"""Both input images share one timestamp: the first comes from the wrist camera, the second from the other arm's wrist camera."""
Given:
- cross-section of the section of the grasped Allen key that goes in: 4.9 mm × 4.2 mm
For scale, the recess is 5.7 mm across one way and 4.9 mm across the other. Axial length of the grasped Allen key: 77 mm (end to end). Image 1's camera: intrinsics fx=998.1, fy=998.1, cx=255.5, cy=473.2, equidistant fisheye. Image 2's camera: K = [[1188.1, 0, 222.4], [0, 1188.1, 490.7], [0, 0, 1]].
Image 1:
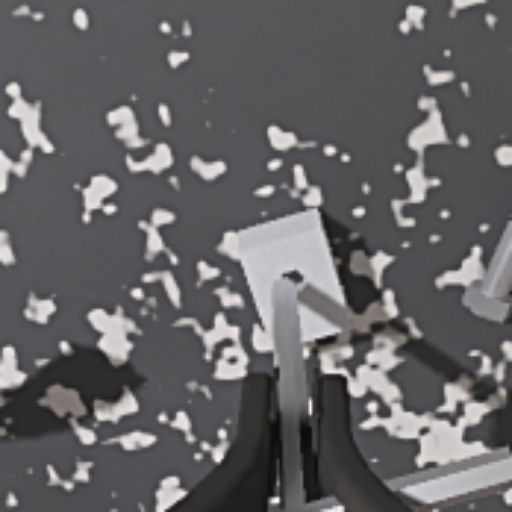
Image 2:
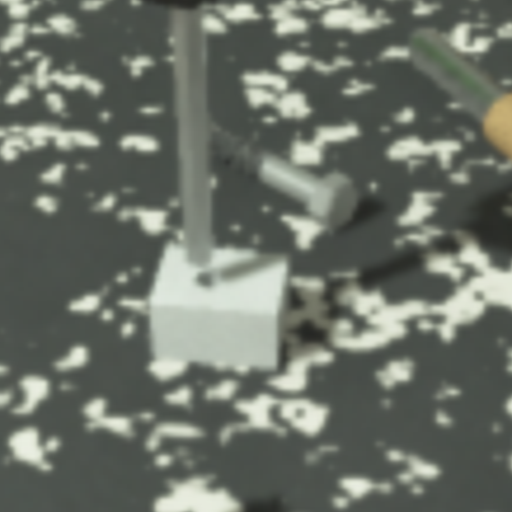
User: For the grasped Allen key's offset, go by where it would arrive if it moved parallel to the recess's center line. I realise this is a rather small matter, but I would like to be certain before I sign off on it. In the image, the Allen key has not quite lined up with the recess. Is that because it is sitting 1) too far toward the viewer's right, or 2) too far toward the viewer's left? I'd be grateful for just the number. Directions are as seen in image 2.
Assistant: 2
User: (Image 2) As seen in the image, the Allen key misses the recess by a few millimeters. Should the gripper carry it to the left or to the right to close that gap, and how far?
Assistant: To the right, 1.7 mm
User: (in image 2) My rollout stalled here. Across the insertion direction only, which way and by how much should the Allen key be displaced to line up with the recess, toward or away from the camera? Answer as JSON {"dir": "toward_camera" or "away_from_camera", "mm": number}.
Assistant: {"dir": "away_from_camera", "mm": 1.3}
